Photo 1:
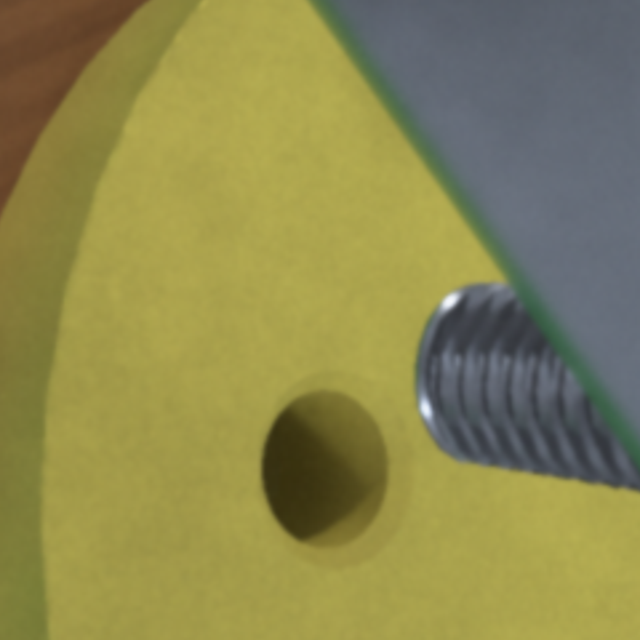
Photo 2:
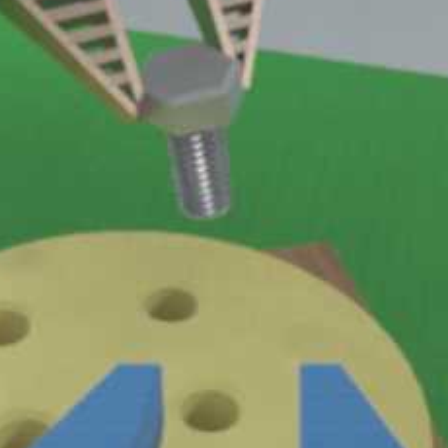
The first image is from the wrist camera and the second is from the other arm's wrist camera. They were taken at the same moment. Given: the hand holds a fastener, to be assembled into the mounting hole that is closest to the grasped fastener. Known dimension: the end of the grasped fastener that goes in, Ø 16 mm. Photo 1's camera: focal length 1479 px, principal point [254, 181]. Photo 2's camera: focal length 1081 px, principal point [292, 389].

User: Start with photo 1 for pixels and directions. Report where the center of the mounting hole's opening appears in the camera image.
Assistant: [337, 468]

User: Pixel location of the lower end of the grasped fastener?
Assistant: [474, 371]

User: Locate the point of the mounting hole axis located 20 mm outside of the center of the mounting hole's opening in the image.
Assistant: [461, 469]

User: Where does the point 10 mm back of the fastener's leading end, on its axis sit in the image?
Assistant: [565, 381]

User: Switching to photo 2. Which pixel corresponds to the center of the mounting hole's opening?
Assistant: [170, 299]

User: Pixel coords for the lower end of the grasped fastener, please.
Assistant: [205, 202]

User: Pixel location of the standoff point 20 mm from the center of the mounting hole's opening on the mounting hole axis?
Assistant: [171, 246]

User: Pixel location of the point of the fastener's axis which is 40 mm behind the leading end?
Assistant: [188, 82]

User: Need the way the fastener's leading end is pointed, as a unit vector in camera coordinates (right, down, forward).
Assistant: [0.05, 0.65, 0.76]

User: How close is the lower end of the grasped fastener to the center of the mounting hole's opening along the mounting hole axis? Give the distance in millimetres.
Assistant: 31.2 mm

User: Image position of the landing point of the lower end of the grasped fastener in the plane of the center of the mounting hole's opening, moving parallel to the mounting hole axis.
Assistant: [202, 287]

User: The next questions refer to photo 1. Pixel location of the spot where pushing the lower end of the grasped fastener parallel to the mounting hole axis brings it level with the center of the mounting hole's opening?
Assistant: [275, 386]

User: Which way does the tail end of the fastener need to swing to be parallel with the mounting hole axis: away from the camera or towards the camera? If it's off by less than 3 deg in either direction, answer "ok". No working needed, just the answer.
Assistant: towards

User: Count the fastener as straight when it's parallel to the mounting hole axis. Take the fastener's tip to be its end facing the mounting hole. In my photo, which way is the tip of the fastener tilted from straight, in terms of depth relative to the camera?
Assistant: Toward the camera

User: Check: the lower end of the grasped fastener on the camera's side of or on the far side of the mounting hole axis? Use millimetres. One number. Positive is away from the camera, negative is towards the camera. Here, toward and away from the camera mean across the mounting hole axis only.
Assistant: -7.6

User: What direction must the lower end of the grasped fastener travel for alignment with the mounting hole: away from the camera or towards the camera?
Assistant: away

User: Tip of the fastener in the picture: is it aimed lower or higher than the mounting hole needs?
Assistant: higher

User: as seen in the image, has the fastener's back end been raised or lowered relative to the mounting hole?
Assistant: it's been lowered.
